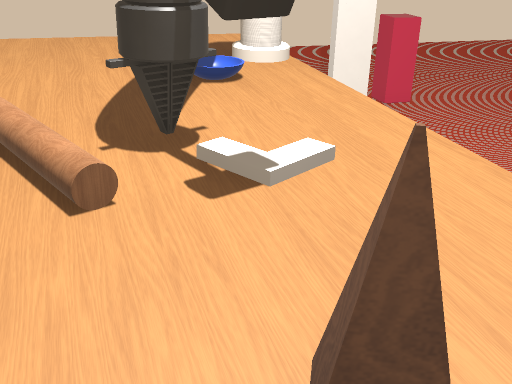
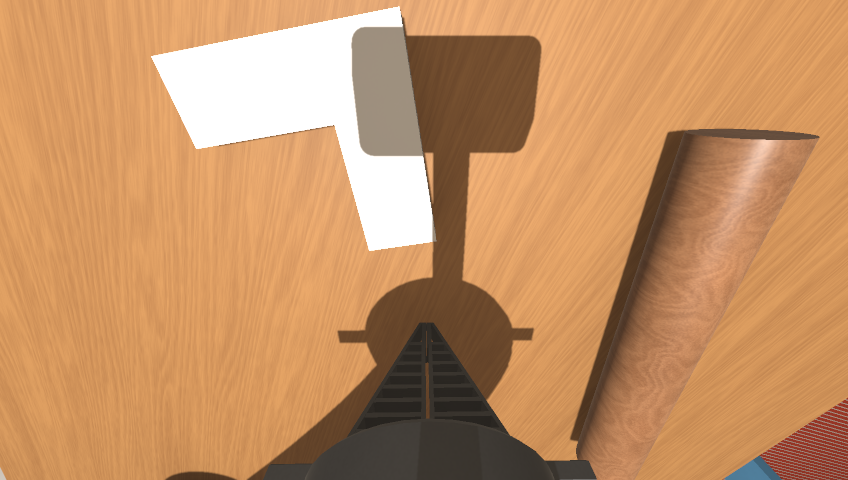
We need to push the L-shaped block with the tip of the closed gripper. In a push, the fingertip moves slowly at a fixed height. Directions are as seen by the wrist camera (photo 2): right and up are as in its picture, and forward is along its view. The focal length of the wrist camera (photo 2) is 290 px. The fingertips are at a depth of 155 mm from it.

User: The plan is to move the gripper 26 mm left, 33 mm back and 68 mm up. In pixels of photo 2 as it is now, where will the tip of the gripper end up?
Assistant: (365, 193)

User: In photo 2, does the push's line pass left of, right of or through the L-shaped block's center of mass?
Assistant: Through it

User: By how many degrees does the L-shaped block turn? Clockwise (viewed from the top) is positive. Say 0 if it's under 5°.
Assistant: 0

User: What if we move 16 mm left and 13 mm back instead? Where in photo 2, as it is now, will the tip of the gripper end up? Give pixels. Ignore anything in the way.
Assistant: (393, 338)
